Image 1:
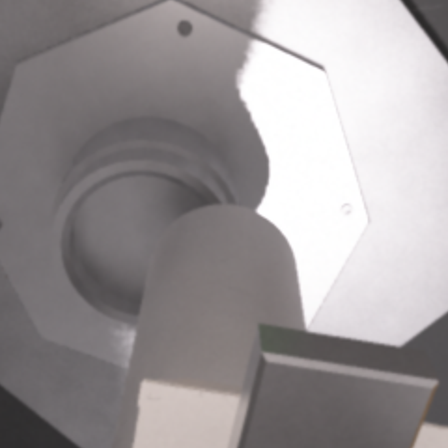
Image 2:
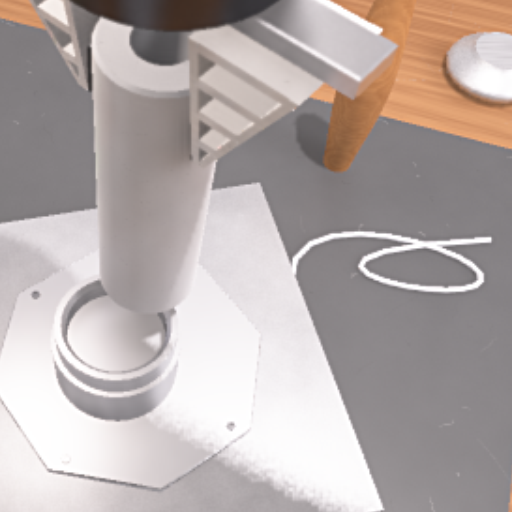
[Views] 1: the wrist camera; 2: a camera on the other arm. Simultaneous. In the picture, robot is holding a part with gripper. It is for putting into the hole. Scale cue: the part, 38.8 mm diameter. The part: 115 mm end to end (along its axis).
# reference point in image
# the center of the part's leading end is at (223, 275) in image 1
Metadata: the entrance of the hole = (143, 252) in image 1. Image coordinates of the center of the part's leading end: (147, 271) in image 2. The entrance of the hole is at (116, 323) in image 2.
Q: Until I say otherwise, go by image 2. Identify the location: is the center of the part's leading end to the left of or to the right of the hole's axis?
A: right
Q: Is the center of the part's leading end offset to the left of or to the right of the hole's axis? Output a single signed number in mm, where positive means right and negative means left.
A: 11.9
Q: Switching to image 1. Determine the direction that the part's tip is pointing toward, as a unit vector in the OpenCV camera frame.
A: [0.03, -0.55, 0.84]
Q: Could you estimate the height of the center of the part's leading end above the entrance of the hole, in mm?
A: 11.9
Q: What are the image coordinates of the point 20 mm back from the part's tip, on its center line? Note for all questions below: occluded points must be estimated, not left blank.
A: (222, 311)
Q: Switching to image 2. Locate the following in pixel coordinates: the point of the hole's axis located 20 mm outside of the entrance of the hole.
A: (116, 297)
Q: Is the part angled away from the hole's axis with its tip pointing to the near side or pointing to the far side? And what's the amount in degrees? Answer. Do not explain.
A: 2 deg to the far side
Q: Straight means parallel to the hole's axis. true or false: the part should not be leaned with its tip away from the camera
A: true
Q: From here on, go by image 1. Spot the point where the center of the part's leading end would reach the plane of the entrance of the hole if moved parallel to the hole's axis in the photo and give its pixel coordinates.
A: (222, 257)
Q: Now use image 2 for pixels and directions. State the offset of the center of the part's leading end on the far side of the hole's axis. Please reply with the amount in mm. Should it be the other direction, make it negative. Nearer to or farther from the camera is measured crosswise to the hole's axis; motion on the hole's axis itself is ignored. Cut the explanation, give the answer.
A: 17.9
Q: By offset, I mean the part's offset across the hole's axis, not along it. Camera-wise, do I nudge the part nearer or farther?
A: nearer
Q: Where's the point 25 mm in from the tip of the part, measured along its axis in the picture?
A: (150, 235)
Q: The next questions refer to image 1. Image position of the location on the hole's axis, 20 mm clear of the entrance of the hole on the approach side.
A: (138, 283)
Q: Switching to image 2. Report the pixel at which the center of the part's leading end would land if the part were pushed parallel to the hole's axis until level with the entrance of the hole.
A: (146, 287)
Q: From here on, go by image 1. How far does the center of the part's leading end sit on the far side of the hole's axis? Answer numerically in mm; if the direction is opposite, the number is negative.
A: 0.1
